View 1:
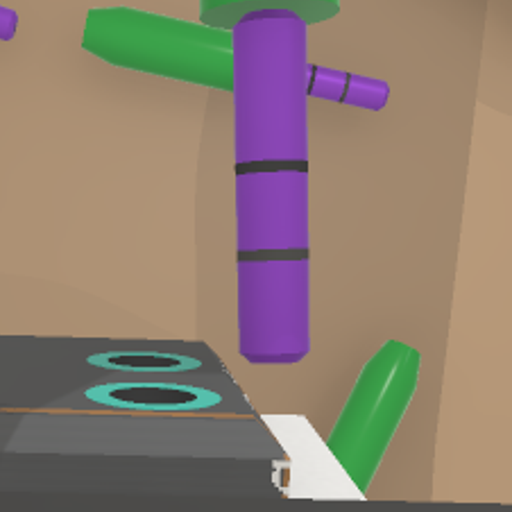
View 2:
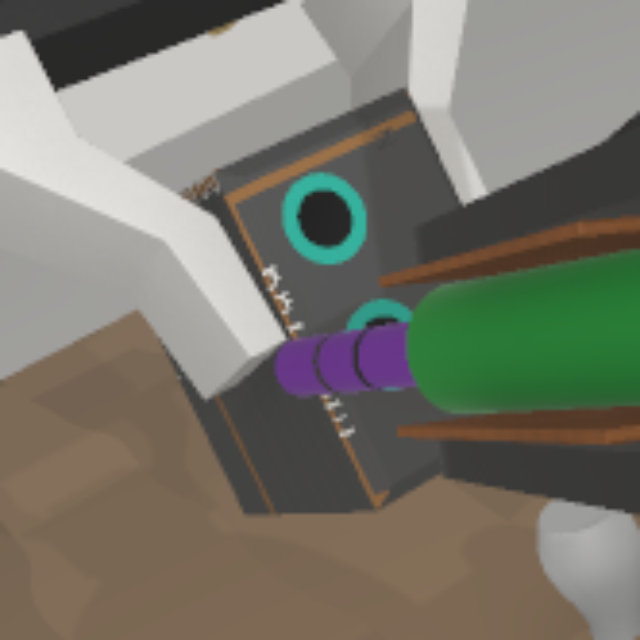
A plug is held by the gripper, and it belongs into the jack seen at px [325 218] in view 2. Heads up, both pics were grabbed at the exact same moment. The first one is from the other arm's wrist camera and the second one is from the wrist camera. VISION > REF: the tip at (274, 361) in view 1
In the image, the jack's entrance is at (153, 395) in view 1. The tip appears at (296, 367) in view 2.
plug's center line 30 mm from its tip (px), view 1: (269, 14)
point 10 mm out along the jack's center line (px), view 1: (158, 266)
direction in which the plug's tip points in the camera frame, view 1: [0.03, 0.99, 0.14]
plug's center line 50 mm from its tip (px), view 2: (615, 330)
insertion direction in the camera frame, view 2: [-0.40, 0.15, 0.90]
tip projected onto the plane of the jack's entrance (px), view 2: (293, 368)
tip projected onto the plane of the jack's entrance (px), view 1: (273, 370)

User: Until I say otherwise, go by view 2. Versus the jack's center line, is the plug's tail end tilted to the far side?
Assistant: yes

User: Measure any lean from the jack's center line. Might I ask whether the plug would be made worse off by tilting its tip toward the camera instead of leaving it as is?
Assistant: Yes

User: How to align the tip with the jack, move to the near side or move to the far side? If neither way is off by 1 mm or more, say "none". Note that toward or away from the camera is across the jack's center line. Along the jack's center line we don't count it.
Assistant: far side

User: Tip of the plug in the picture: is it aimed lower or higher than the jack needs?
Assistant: higher

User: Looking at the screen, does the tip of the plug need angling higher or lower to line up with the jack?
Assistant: Lower

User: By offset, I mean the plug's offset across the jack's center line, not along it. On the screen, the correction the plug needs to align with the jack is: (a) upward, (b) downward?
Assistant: (a) upward

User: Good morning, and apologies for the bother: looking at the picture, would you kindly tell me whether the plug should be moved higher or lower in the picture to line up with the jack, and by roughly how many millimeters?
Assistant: Higher, by 14.5 mm

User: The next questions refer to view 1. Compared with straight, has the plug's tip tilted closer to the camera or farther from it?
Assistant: Closer to the camera.
